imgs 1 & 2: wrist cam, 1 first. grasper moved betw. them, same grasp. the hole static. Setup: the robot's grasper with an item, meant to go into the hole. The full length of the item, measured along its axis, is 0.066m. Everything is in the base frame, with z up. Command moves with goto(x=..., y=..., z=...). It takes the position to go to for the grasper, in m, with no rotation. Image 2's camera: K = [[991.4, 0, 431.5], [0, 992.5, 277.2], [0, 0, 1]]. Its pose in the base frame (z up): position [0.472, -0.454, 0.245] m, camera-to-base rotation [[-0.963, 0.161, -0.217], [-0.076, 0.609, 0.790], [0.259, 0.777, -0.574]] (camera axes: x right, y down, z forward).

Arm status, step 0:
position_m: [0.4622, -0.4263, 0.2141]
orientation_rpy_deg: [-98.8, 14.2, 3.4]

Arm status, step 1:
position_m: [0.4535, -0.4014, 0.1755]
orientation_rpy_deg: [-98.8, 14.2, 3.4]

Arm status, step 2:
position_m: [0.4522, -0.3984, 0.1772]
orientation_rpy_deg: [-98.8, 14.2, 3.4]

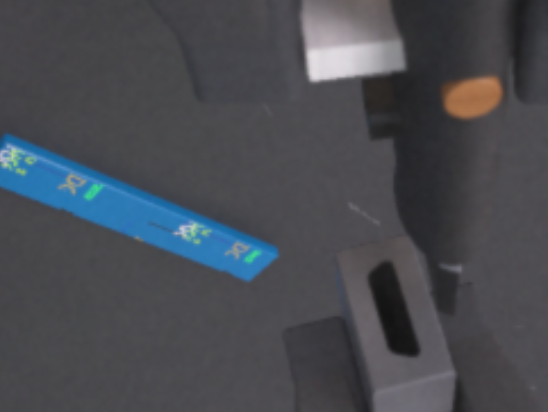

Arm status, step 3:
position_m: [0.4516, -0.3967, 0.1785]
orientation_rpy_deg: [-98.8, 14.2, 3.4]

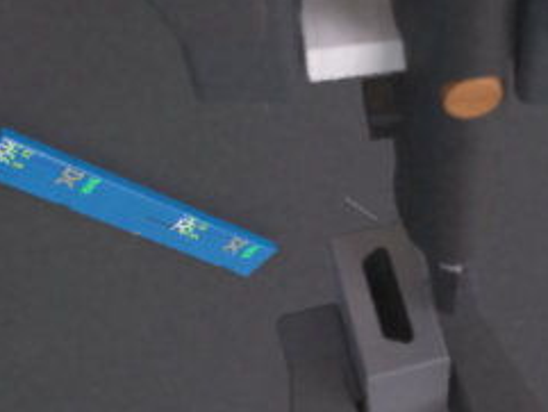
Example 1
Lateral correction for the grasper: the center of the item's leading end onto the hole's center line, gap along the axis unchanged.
goto(x=0.4586, y=-0.3959, z=0.1791)

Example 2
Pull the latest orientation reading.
[-98.8, 14.2, 3.4]

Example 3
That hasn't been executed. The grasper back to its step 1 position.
goto(x=0.4535, y=-0.4014, z=0.1755)
